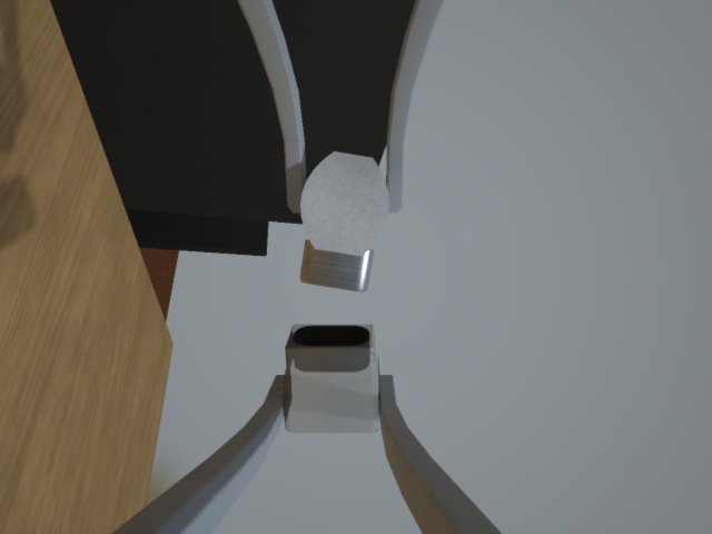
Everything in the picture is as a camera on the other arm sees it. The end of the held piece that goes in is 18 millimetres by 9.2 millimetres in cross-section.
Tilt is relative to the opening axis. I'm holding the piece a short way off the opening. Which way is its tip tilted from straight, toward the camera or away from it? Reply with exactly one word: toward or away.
toward
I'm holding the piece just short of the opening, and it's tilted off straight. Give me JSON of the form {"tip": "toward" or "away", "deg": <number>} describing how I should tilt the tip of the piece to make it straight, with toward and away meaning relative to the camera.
{"tip": "away", "deg": 14}
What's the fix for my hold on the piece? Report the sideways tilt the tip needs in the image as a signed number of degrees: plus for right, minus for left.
10°
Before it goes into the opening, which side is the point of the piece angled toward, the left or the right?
It's angled toward the left.
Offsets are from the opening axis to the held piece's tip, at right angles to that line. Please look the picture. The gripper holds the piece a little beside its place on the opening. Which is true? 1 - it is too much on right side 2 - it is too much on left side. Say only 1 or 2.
1
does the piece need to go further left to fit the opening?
yes
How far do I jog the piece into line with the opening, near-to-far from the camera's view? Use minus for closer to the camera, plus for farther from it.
-2 mm
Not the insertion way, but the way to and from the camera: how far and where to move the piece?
2 mm closer to the camera
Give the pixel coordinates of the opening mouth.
x=331, y=335
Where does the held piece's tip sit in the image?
x=333, y=285
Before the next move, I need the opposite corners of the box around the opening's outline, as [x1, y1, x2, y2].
[292, 325, 369, 345]
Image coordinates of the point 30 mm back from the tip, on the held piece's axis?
x=351, y=170
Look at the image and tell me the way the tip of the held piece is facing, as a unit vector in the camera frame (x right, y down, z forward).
[-0.16, 0.98, 0.08]
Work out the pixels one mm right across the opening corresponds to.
3.7
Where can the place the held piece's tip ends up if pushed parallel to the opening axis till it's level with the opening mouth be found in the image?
x=334, y=331
